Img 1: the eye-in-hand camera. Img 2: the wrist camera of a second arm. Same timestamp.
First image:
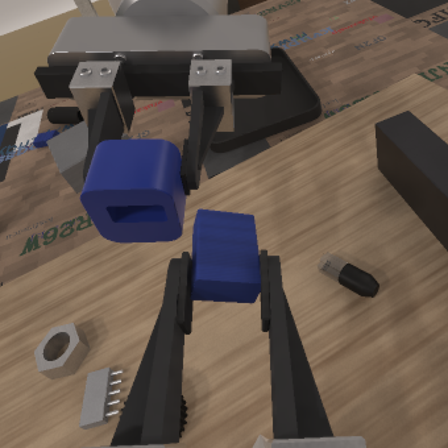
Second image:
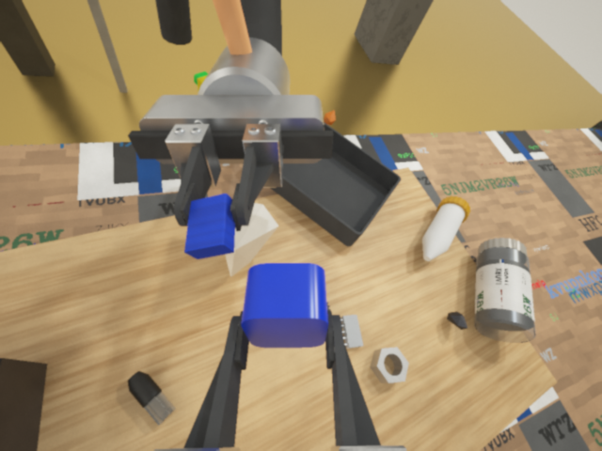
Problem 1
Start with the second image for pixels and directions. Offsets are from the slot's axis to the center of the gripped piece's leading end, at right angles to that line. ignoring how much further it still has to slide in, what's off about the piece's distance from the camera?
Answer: it's too close
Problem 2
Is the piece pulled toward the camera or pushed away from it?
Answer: pulled
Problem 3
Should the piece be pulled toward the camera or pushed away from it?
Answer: pushed
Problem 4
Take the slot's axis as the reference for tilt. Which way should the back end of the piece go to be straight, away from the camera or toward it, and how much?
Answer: Away from the camera, 10 degrees.
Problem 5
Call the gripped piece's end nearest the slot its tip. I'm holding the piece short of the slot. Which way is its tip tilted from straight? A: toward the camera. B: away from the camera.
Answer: B
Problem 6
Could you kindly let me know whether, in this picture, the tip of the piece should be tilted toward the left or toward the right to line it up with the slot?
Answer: The tip should be tilted toward the left.
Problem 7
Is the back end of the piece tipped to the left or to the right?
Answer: left
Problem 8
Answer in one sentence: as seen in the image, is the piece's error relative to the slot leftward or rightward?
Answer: Its error is leftward.
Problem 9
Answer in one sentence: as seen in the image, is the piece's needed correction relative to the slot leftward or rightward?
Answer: Its needed correction is rightward.
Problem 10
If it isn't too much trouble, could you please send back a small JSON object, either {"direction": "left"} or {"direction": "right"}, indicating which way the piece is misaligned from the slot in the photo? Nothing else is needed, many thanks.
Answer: {"direction": "left"}
